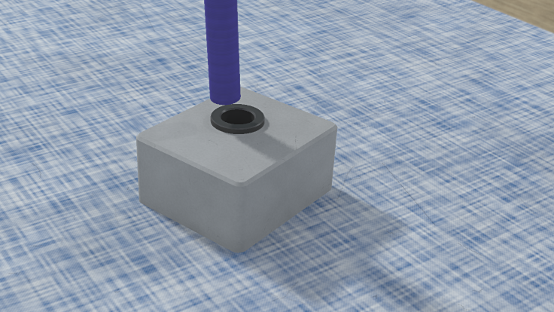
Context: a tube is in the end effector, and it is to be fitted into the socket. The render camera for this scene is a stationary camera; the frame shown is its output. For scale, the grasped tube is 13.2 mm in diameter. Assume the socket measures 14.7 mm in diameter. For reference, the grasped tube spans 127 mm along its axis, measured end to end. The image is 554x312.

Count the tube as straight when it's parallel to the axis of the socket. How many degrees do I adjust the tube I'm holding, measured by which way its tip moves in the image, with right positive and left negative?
-3.2°
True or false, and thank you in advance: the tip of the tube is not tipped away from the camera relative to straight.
False
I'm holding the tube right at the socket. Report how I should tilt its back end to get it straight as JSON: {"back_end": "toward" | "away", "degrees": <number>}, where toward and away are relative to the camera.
{"back_end": "away", "degrees": 3.4}
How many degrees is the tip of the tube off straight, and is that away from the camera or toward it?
3.4°, away from the camera
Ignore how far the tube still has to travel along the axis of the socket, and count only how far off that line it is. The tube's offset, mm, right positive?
-5.5 mm
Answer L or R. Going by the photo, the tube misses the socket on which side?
L
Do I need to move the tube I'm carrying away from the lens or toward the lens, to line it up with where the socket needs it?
I need to move it away from the lens.
